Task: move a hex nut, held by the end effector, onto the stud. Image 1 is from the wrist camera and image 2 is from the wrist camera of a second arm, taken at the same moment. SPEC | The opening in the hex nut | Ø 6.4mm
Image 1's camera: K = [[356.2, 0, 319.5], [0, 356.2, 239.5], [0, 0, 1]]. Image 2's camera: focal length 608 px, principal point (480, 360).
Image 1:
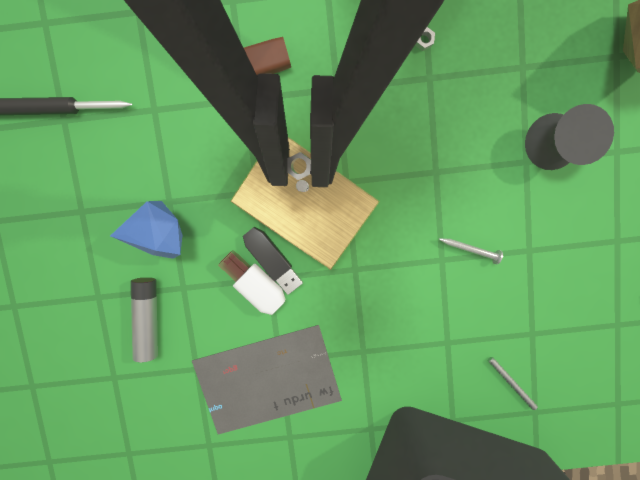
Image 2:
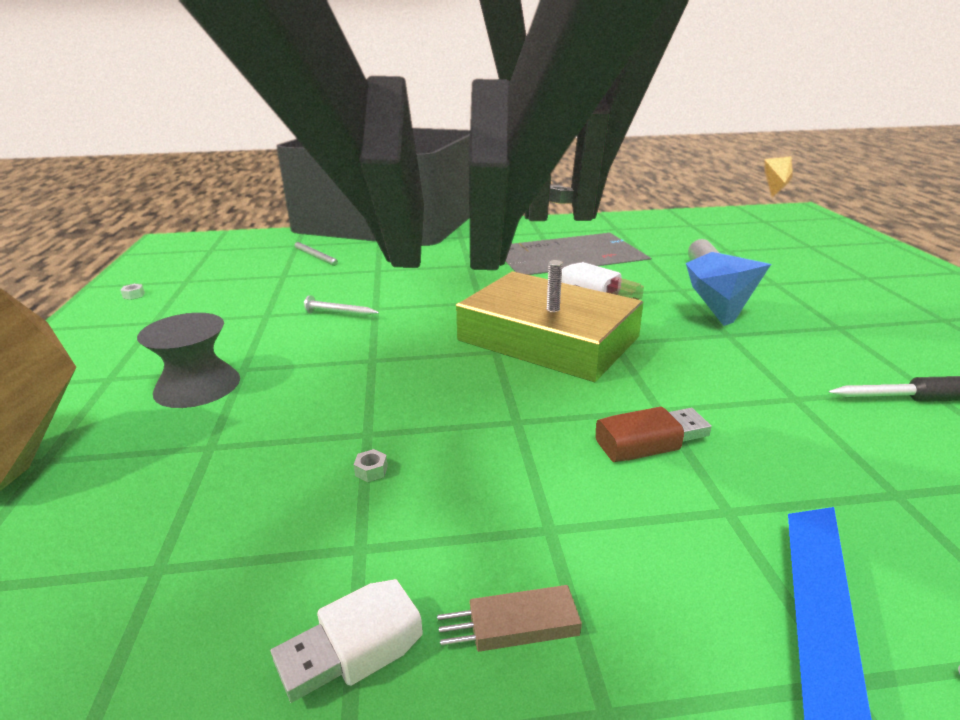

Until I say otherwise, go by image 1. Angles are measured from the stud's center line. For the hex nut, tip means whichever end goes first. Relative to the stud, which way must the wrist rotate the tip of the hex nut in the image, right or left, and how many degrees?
Left, 7 degrees
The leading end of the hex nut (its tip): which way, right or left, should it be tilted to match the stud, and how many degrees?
Left, 7°
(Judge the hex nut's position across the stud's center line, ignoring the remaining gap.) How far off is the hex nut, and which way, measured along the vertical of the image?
7 mm toward the top
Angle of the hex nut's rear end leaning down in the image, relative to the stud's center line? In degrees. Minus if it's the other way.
4
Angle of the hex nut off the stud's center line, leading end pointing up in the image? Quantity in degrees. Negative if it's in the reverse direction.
4
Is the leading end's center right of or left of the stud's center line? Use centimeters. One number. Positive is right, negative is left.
0.1
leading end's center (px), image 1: (300, 166)
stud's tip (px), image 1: (301, 185)
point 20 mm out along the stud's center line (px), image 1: (299, 184)
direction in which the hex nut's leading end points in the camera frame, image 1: [0.12, -0.19, 0.97]
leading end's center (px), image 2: (558, 201)
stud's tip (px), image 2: (555, 262)
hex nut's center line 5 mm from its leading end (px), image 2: (560, 188)
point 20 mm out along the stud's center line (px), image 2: (558, 215)
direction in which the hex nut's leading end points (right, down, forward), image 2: [-0.11, 0.90, 0.43]
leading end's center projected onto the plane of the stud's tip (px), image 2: (555, 268)
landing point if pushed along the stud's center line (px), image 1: (303, 170)
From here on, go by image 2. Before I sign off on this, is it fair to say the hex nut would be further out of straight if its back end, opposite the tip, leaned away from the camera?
Yes
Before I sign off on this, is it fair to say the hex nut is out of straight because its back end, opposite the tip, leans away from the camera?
Yes
